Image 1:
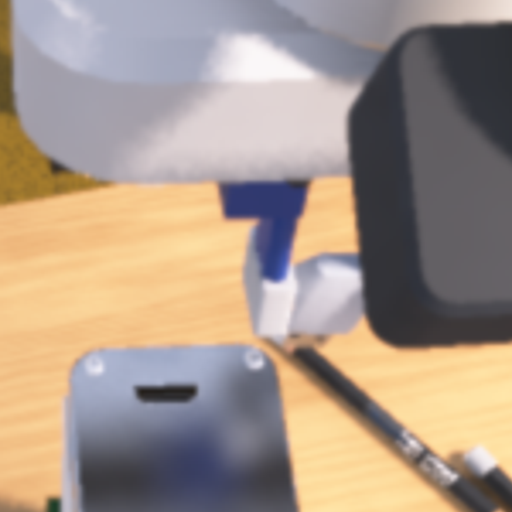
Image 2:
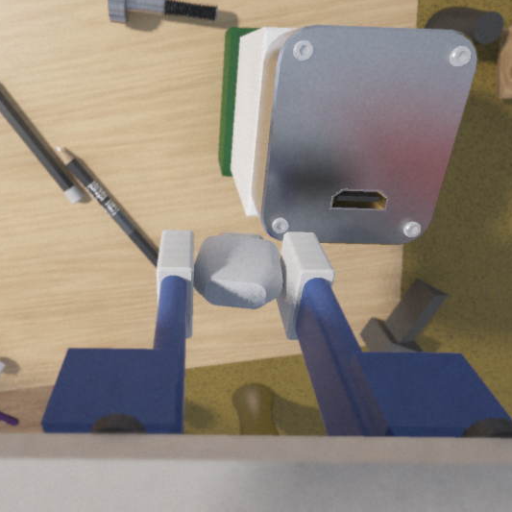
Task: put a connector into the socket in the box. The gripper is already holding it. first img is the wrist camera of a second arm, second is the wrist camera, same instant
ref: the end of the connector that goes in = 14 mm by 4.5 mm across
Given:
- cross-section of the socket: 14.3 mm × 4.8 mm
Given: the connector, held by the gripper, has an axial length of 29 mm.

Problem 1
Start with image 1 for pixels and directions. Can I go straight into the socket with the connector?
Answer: No. Tilt the connector's back end 9° left, pivoting on its tip. Shift the connector 0.0266 m left and 0.0205 m toward the camera. Then slide it straight in.
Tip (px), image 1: (299,338)
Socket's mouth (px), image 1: (166,393)
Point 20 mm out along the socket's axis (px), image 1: (173,342)
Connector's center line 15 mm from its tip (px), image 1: (322,301)
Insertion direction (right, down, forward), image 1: [-0.01, 0.48, 0.88]
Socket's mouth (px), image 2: (359,199)
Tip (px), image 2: (240,240)
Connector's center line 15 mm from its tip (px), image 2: (238,264)
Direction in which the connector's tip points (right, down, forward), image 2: [0.15, -0.33, 0.93]
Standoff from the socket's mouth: 0.0023 m
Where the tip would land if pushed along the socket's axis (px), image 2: (239,236)
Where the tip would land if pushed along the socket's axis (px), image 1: (298,344)

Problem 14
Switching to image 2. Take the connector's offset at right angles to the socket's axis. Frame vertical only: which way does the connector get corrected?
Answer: Toward the top

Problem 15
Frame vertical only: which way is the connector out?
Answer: Toward the bottom
